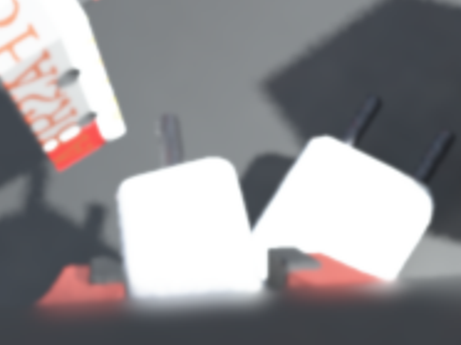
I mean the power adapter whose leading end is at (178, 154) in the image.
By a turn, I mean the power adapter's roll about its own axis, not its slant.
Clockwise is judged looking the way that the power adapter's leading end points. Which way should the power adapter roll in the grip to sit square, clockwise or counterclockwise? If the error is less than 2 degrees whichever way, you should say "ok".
clockwise
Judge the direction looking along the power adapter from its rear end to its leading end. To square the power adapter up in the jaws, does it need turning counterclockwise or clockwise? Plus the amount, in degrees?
15 degrees clockwise
